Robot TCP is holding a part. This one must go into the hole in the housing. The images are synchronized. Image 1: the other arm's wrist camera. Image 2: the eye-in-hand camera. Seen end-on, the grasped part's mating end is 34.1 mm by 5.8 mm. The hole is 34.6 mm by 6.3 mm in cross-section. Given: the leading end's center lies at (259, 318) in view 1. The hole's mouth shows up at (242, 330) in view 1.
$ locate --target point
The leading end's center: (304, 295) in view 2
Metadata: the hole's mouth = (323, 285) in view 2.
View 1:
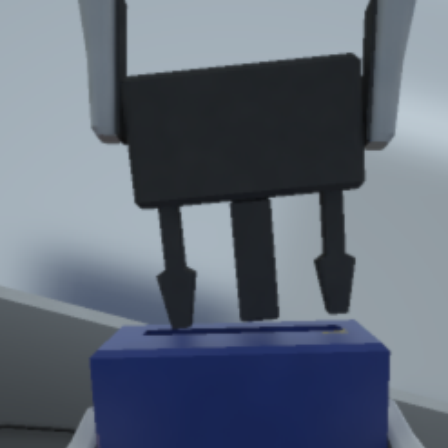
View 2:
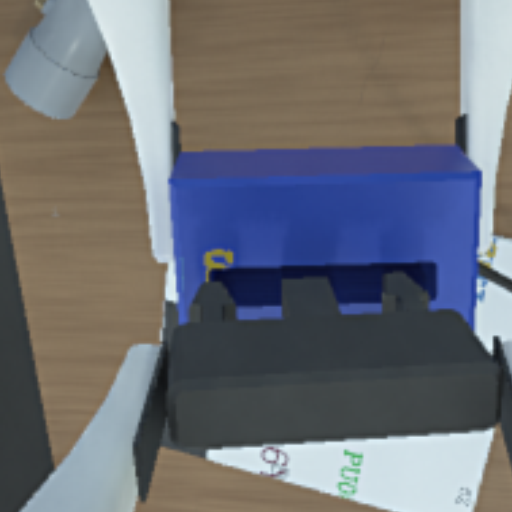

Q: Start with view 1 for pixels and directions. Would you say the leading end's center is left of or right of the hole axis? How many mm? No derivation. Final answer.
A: 3.0 mm right
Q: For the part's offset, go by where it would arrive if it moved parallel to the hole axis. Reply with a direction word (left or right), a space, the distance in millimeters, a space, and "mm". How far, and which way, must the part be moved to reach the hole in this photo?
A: left 3.0 mm
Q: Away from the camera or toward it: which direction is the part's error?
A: Away from the camera.
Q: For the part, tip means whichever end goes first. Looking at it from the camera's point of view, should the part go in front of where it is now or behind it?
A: front
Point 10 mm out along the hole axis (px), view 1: (241, 272)
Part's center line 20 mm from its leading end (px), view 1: (249, 201)
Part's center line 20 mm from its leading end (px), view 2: (319, 344)
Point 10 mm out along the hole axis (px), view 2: (327, 306)
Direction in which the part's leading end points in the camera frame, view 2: [-0.11, -0.37, 0.92]
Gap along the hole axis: 1.8 mm
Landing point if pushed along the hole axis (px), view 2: (303, 292)
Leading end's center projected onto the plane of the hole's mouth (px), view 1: (259, 328)
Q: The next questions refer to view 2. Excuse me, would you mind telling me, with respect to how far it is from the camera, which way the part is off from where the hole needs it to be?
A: Too far from the camera
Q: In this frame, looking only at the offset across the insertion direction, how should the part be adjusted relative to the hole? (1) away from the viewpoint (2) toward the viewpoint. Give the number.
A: 2
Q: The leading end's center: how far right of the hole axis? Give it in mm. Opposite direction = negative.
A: -3.1
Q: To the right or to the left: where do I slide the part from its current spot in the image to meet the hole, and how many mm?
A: To the right, 3.1 mm
